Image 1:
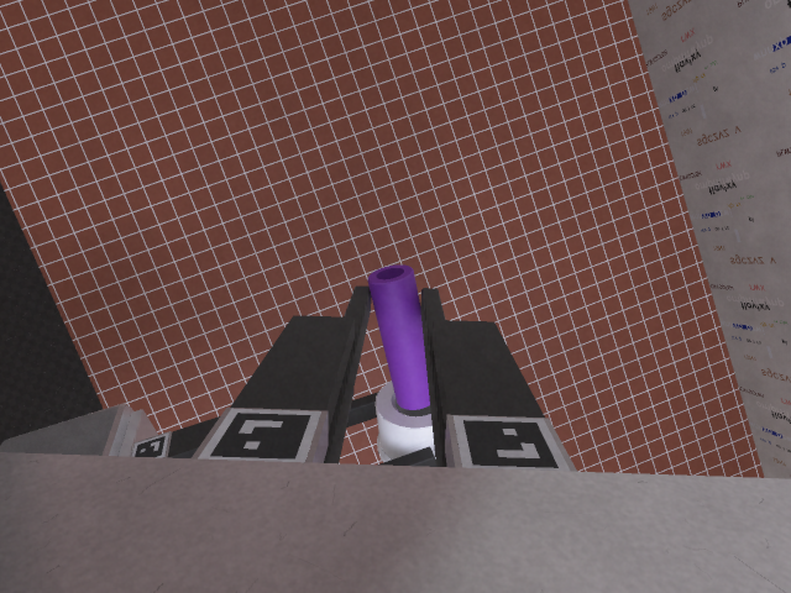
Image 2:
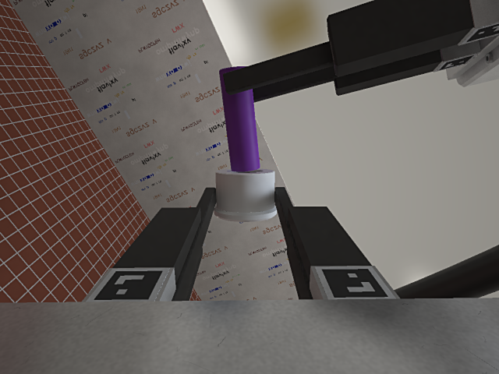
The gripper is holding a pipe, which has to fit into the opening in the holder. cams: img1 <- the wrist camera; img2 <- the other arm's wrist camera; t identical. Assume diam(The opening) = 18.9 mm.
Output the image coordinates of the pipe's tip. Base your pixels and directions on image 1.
(417, 396)

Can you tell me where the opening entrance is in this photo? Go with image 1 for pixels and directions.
(417, 398)

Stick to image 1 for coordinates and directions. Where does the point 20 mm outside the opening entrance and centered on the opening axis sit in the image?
(414, 359)

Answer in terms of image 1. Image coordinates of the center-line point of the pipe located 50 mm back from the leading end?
(393, 287)

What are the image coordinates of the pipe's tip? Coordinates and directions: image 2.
(245, 168)

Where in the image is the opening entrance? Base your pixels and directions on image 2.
(245, 170)

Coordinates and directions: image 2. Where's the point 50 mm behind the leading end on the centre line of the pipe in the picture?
(235, 79)

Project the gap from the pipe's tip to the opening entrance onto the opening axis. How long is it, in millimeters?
1.3 mm

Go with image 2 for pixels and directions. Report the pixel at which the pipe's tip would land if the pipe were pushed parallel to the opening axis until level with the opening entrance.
(245, 170)

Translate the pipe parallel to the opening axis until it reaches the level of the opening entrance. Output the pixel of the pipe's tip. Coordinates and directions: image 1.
(417, 399)

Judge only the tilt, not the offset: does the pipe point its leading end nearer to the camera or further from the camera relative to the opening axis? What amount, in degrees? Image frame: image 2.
Further, 5 deg

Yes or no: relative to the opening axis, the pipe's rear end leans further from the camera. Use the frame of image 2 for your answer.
No

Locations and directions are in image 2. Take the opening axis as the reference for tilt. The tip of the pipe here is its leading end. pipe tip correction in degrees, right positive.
-6

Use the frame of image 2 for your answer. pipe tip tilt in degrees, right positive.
6
